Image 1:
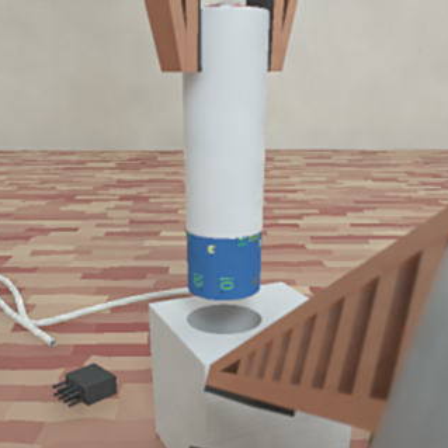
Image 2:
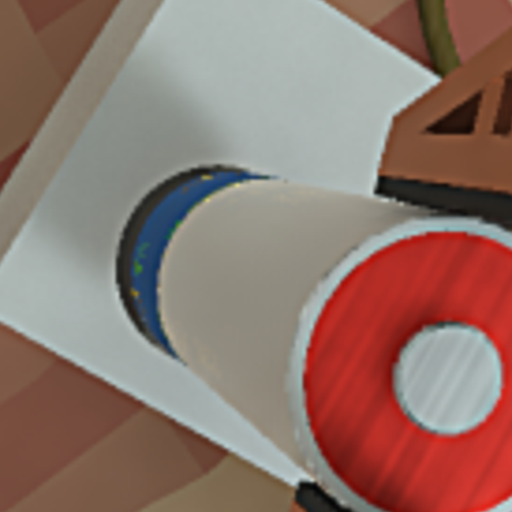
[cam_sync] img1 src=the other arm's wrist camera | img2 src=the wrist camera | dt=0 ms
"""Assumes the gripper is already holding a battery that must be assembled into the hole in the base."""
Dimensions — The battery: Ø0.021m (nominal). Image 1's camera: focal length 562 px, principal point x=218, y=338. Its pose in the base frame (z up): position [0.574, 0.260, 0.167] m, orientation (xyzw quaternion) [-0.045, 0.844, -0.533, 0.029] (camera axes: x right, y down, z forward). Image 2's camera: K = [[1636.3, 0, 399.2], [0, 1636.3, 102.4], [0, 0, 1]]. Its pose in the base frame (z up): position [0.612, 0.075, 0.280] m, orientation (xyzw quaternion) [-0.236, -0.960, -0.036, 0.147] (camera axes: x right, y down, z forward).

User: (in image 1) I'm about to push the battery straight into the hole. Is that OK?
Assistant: Yes. It's lined up and straight, so guide it straight in.
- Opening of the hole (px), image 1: x=224, y=318
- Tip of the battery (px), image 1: x=224, y=288
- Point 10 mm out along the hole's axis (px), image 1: x=224, y=286
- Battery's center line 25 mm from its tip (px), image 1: x=224, y=201
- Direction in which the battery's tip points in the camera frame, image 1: [0.00, 0.90, 0.43]
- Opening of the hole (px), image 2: x=216, y=265
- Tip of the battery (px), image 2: x=230, y=270
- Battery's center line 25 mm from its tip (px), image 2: x=284, y=297
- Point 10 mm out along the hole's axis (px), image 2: x=234, y=274
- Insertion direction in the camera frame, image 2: [-0.30, 0.00, 0.95]
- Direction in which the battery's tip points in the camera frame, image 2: [-0.30, 0.00, 0.95]
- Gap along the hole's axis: 9.3 mm
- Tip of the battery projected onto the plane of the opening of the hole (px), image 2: x=213, y=262
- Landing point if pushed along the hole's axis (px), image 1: x=223, y=317
